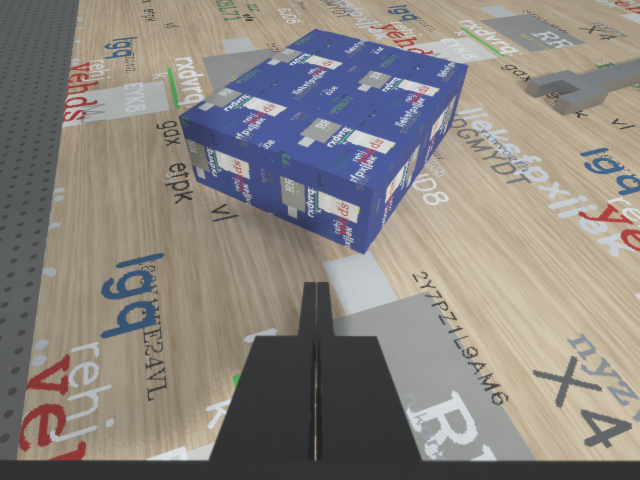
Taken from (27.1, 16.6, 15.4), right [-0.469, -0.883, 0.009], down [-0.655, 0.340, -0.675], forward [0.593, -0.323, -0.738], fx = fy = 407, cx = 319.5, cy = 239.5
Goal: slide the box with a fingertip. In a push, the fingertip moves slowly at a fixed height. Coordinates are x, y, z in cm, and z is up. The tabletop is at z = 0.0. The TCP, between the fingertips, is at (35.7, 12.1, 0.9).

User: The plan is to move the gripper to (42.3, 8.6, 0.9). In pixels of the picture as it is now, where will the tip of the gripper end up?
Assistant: (315, 188)

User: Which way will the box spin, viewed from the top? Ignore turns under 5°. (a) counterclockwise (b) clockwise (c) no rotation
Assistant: c

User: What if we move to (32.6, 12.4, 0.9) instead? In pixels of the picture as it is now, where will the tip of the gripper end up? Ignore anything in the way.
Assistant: (345, 367)
